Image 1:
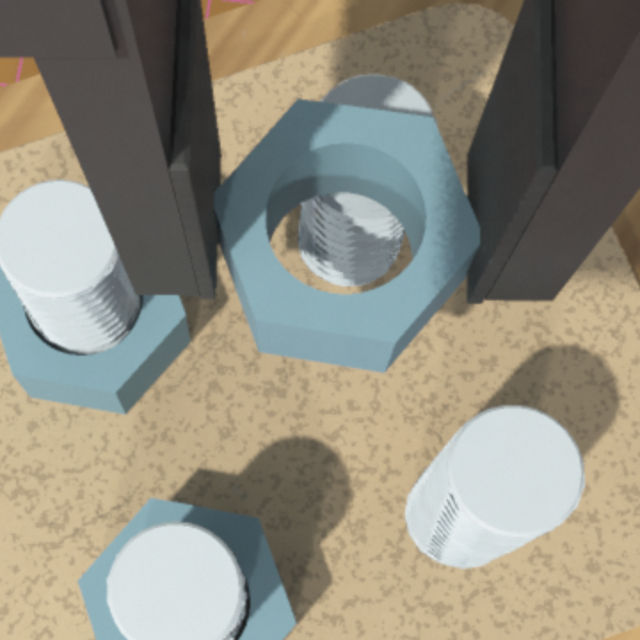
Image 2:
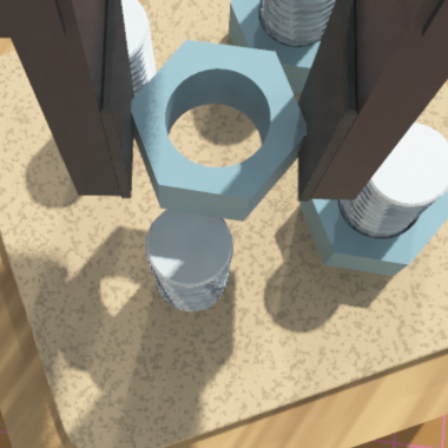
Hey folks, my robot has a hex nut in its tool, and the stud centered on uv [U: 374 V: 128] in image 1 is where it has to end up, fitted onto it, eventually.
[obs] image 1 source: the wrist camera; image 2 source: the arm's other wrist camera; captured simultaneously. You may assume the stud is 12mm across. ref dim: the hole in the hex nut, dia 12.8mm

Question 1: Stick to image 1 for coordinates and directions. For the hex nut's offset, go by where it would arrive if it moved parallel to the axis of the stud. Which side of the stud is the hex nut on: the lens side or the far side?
the lens side

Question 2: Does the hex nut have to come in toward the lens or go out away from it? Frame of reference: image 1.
out

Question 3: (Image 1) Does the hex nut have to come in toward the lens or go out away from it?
out

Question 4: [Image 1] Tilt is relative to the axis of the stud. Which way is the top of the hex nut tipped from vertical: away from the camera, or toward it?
toward

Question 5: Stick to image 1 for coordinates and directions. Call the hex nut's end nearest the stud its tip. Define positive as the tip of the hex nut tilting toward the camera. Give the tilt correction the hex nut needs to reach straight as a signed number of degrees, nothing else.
2
